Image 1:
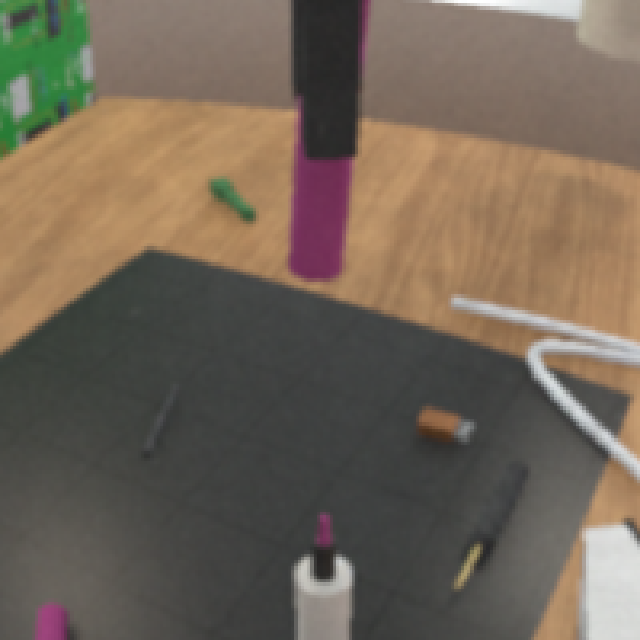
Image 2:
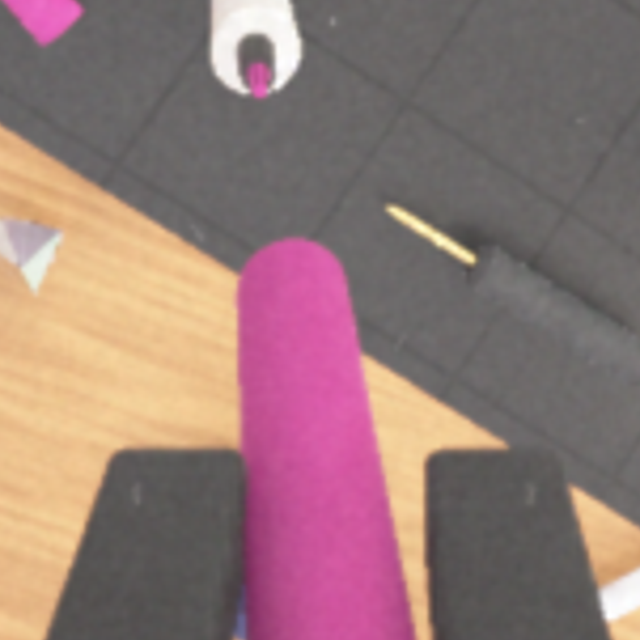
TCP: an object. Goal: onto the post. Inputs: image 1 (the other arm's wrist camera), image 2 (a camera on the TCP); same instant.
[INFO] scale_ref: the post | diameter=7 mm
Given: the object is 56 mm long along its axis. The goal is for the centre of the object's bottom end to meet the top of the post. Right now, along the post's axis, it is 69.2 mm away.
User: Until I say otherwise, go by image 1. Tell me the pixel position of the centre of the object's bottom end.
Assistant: (315, 269)
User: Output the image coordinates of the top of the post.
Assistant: (324, 517)
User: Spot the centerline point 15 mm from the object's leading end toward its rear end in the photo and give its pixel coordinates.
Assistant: (320, 199)
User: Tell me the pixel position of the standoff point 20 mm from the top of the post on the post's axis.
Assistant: (325, 457)
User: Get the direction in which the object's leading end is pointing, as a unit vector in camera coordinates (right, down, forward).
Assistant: [-0.11, 0.69, 0.71]
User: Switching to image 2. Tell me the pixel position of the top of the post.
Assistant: (259, 91)
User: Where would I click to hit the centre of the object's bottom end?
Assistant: (291, 291)
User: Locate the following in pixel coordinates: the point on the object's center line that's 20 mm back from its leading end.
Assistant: (306, 423)
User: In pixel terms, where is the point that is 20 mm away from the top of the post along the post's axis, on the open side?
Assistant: (265, 137)
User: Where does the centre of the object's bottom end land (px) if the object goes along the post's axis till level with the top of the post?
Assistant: (263, 74)
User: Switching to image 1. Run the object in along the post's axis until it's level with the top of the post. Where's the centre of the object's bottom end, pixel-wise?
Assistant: (313, 516)
